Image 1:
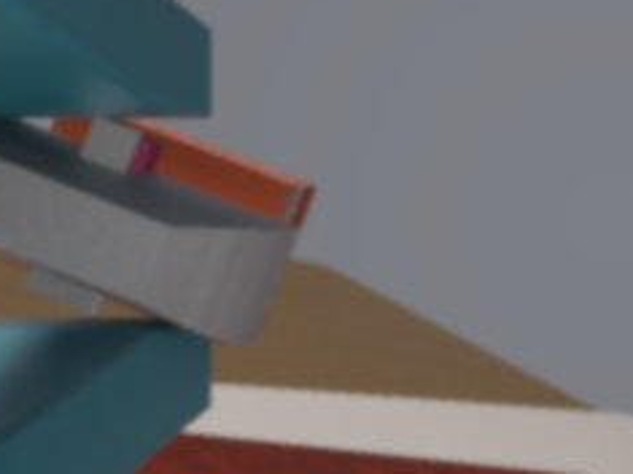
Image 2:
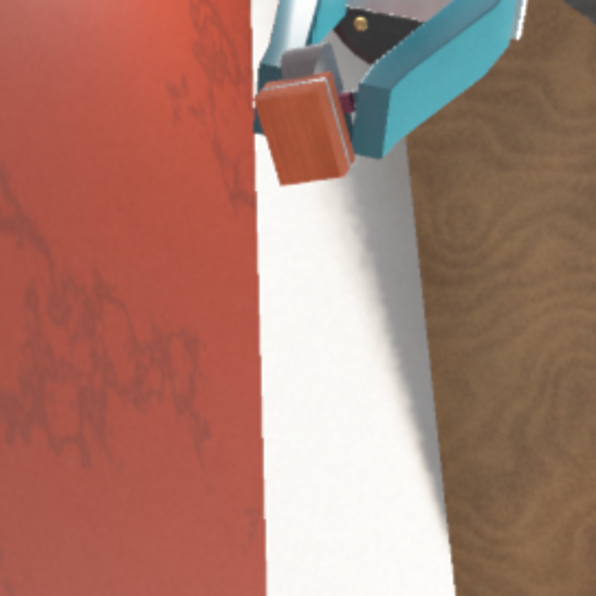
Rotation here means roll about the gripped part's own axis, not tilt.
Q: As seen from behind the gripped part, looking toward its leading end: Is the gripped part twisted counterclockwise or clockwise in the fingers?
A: Clockwise

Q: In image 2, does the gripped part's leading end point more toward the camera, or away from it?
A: Toward

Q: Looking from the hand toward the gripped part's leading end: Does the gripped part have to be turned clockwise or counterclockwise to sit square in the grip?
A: Counterclockwise
